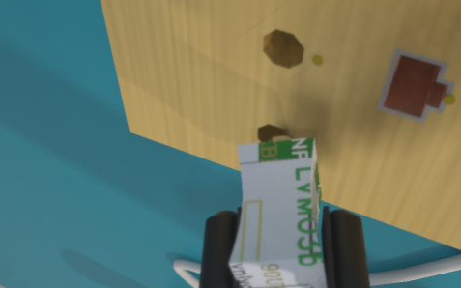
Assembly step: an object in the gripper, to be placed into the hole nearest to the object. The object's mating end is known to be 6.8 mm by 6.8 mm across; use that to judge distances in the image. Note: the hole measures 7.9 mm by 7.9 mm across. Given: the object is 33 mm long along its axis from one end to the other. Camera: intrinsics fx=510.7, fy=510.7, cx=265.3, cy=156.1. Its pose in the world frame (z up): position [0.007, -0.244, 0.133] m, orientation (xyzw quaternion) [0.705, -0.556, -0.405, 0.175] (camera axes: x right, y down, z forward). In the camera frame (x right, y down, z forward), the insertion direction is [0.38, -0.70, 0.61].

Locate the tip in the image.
(281, 146)

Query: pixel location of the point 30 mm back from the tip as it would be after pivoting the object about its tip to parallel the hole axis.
(221, 260)

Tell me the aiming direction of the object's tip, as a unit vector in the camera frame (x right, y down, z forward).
[0.01, -0.77, 0.64]

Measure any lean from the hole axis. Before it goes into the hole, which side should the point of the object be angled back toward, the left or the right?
It should be angled back toward the right.

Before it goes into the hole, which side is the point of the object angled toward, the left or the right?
It's angled toward the left.

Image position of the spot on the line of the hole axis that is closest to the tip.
(271, 142)

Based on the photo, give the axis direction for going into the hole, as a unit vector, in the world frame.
[0.00, 0.00, -1.00]

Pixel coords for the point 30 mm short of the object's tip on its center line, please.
(282, 273)

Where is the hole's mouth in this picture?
(274, 138)

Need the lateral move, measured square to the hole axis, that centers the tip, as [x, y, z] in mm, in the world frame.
[0.0, 2.2, 0.0]

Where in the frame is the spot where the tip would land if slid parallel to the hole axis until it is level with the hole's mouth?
(283, 141)

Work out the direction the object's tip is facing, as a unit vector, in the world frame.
[0.00, 0.37, -0.93]
